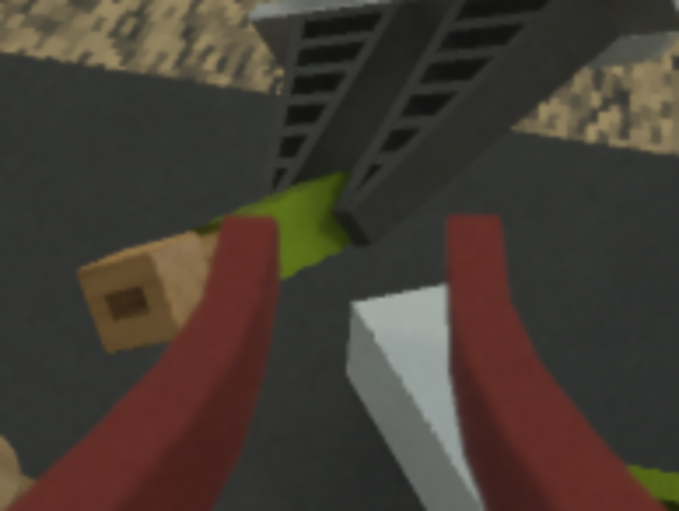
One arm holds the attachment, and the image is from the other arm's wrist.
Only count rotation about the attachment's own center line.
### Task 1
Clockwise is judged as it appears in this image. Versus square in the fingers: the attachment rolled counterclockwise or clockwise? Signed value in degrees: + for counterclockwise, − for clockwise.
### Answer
10
